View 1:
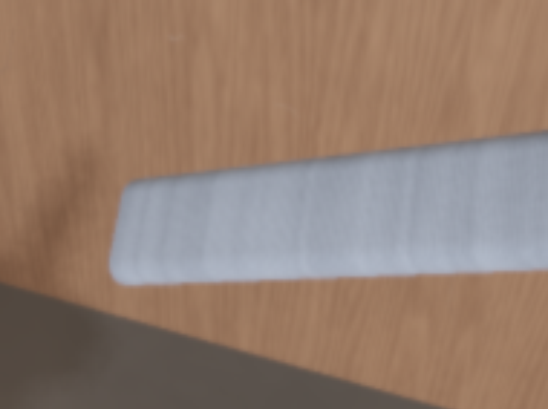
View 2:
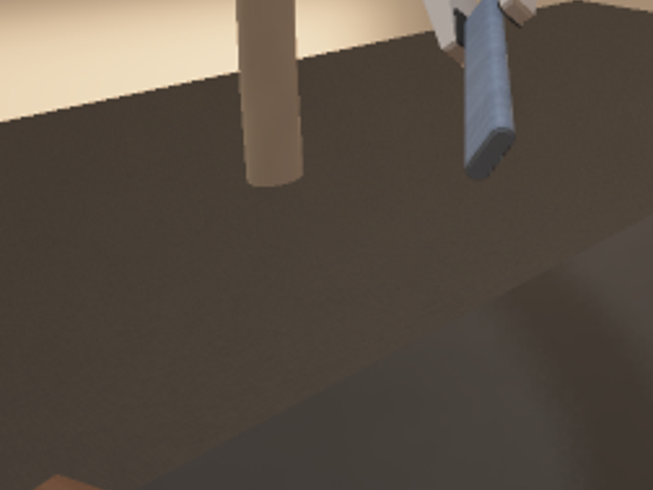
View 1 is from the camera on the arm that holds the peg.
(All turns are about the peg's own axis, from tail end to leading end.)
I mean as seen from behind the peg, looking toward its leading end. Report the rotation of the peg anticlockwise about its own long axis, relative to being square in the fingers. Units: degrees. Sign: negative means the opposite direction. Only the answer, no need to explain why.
-16
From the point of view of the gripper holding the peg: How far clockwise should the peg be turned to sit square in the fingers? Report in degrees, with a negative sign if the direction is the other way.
-16
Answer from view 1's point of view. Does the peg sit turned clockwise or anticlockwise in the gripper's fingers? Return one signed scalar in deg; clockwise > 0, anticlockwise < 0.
+16
